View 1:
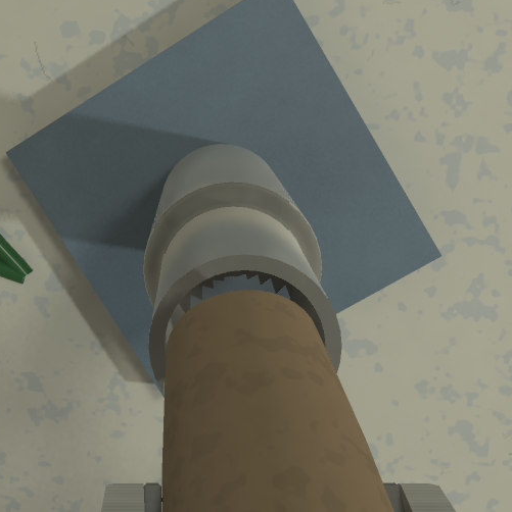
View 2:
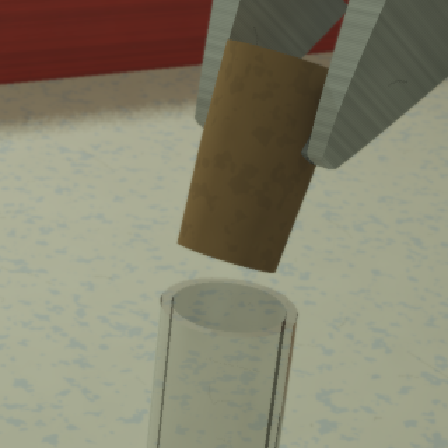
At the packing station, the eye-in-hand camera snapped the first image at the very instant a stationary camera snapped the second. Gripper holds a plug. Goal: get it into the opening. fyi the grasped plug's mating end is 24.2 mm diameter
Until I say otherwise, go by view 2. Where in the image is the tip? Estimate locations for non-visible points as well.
(226, 257)
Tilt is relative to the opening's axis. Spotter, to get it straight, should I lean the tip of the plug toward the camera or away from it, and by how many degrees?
Away from the camera, 19°
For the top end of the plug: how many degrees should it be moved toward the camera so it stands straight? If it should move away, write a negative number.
+19°
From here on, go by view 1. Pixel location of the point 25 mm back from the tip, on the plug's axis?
(269, 494)
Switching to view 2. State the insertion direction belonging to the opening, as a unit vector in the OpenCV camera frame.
[-0.10, 0.90, 0.42]
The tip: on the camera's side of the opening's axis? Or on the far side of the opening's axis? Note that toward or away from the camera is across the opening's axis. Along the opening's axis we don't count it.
camera's side
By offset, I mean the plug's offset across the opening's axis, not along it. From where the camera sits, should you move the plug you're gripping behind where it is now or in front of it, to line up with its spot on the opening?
Behind
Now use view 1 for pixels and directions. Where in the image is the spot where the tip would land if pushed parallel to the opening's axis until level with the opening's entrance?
(238, 324)
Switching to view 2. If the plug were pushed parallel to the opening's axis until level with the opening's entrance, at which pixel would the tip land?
(219, 312)
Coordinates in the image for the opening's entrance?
(229, 306)
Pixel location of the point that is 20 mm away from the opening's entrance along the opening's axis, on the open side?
(239, 219)
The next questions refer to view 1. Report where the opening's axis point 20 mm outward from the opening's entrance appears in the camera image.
(252, 397)
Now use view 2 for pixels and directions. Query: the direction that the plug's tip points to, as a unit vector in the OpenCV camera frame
[-0.29, 0.95, 0.11]
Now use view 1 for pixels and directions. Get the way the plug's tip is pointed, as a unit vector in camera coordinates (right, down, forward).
[0.00, -0.53, 0.85]
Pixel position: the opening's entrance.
(244, 347)
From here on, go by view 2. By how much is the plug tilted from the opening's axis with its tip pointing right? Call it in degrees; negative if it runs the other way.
-10
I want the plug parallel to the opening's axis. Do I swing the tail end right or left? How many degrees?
left, 10°
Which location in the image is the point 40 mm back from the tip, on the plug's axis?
(283, 70)
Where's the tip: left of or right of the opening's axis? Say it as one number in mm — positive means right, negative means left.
-1.8
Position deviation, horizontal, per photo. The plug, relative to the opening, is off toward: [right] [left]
Left
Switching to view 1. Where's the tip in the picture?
(242, 351)
